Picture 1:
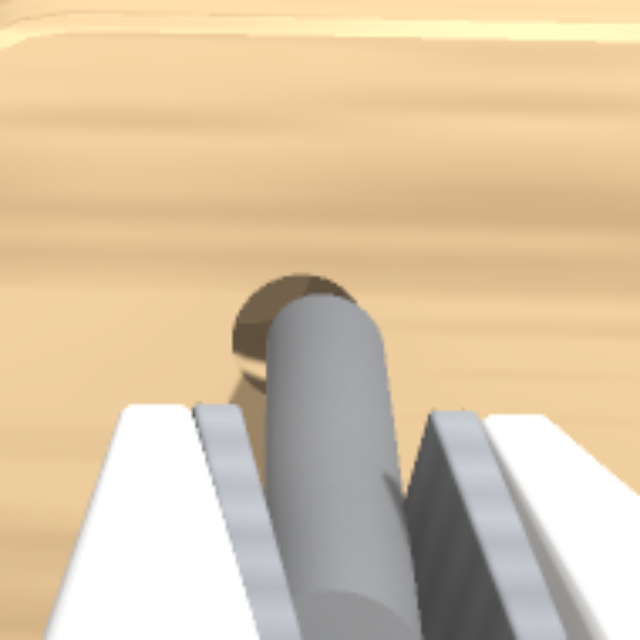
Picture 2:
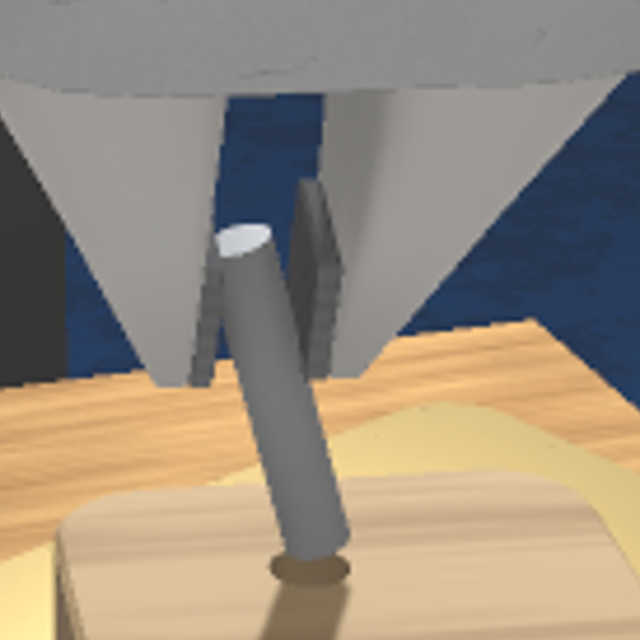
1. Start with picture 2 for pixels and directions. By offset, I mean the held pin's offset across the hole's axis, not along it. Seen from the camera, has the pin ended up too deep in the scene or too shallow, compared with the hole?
Too deep
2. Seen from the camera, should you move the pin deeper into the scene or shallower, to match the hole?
Shallower
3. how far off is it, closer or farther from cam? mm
farther, 1 mm
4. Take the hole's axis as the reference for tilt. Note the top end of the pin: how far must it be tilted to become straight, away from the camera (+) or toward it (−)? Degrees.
3°
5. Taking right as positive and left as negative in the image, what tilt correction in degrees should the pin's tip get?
-15°
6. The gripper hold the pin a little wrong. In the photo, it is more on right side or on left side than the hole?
Right side
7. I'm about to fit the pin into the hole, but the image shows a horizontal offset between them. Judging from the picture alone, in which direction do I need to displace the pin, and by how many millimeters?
Left, 1 mm.
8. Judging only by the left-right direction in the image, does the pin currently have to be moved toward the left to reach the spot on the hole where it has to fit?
Yes
